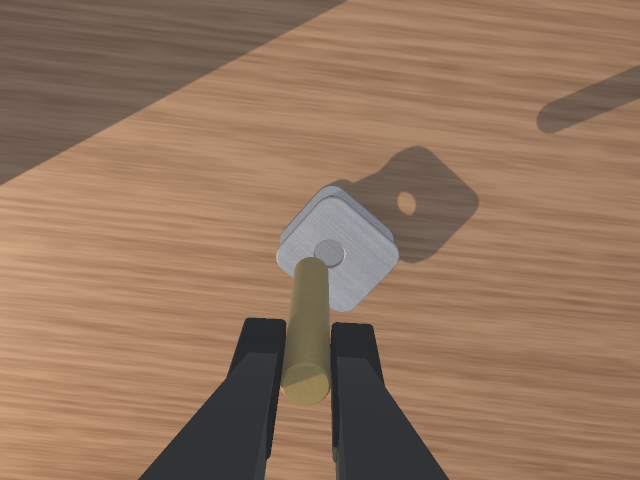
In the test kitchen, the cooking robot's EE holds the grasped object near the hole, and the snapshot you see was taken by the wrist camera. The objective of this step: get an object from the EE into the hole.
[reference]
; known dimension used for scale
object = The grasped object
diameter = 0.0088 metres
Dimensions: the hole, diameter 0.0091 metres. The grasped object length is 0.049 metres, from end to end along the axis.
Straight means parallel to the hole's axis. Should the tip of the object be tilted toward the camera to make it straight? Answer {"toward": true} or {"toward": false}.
{"toward": false}

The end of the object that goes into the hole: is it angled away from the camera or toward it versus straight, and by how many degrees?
Toward the camera, 2°

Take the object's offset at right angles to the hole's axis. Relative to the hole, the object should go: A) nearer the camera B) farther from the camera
B

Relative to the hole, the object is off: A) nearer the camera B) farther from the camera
A

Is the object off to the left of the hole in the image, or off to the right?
It's off to the left.
